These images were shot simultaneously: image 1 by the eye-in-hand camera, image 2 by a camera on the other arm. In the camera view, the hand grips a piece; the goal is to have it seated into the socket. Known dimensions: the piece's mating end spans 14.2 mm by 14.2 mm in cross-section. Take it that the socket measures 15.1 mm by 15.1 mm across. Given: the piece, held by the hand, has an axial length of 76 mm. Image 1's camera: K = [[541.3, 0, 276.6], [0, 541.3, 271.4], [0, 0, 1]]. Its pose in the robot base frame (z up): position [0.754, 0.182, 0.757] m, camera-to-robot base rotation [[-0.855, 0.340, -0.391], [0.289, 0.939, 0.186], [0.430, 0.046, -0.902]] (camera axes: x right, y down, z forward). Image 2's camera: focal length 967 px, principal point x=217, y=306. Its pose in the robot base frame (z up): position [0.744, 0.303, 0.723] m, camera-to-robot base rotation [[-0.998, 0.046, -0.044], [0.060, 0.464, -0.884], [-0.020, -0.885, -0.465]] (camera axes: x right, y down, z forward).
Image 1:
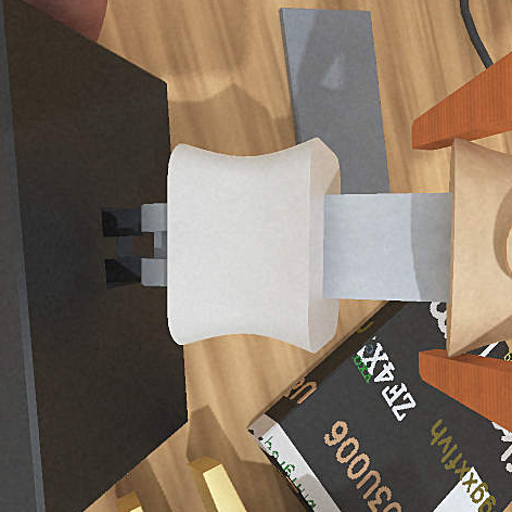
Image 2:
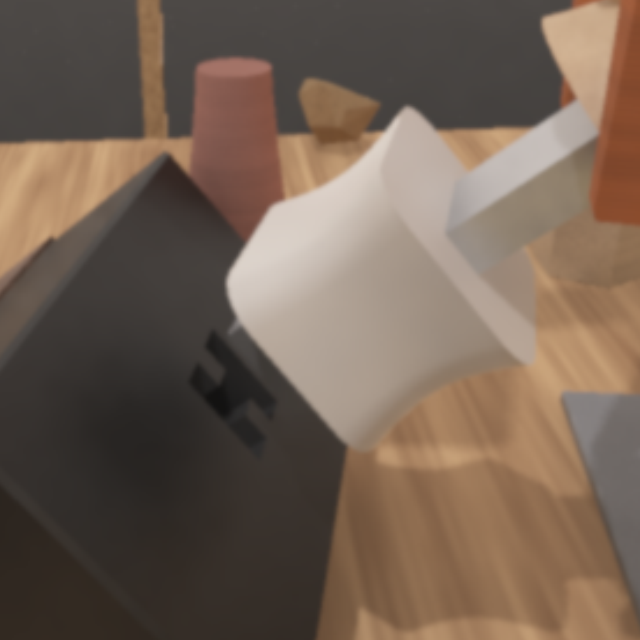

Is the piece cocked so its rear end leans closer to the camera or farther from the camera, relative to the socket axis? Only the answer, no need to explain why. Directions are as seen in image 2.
closer
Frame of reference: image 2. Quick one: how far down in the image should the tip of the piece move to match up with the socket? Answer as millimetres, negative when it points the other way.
2
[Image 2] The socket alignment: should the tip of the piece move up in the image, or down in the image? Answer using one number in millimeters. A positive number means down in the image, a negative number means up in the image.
2
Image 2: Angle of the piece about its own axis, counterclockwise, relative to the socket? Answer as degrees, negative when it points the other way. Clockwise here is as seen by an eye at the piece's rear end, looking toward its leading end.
-3
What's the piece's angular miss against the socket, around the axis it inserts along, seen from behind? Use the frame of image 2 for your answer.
3 degrees clockwise
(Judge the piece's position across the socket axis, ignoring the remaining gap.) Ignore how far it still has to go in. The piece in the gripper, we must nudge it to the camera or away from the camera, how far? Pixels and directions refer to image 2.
Away from the camera, 1 mm.
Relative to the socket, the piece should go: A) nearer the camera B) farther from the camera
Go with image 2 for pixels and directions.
B
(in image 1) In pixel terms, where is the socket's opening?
x=125, y=246
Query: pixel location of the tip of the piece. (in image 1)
x=159, y=245
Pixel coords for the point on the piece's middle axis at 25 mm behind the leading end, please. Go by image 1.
x=289, y=246
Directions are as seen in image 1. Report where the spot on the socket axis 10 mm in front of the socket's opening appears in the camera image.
x=172, y=244
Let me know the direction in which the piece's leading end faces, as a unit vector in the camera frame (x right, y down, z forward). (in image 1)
[-0.96, -0.02, 0.27]
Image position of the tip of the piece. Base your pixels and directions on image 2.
x=271, y=351
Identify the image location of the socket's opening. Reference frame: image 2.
x=235, y=392
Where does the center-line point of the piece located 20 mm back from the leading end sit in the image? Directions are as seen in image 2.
x=388, y=275
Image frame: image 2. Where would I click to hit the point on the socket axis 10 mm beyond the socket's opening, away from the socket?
x=290, y=358
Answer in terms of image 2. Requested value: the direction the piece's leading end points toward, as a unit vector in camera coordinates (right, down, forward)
[-0.71, 0.50, 0.49]
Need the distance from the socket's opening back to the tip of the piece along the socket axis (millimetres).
9
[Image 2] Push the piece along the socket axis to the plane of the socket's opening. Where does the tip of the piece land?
x=225, y=380
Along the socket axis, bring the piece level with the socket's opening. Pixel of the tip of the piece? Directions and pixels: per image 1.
x=119, y=247
